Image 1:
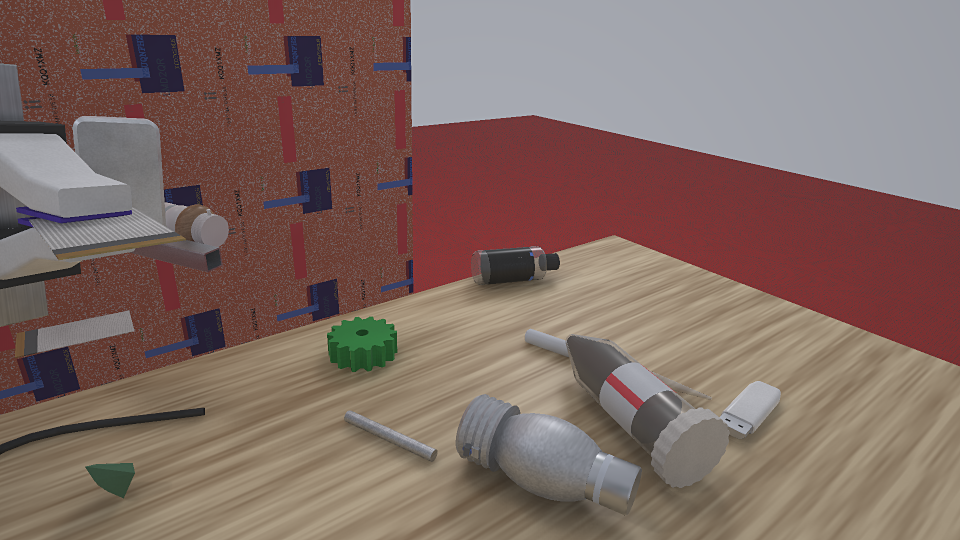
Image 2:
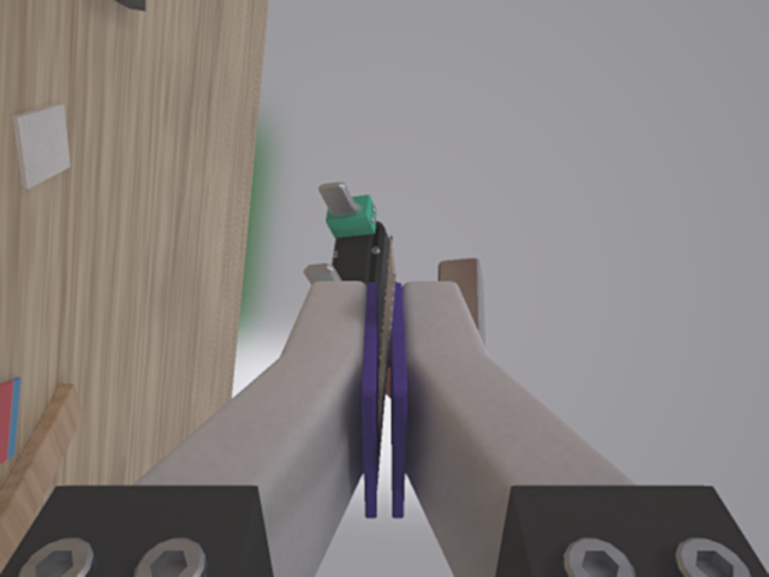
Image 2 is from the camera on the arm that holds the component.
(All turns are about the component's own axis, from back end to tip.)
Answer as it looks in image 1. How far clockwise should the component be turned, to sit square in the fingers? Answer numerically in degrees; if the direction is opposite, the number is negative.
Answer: 5
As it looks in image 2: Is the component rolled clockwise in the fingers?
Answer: Yes
